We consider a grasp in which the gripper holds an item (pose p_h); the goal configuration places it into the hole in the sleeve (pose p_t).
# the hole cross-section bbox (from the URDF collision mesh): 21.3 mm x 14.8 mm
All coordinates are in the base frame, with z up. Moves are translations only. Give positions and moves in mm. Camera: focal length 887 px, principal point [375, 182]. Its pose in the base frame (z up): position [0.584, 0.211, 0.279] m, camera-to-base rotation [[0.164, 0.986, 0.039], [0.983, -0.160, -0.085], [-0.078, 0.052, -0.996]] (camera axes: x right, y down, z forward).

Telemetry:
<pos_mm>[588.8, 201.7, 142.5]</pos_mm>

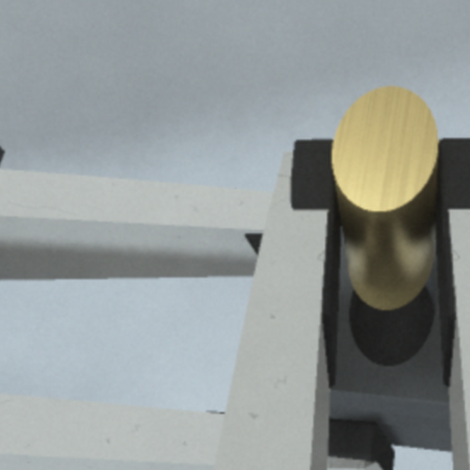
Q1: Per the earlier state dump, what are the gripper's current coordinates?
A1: [588.8, 201.7, 142.5]

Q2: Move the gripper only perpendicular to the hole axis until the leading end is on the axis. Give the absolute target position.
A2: [594.3, 201.1, 146.3]
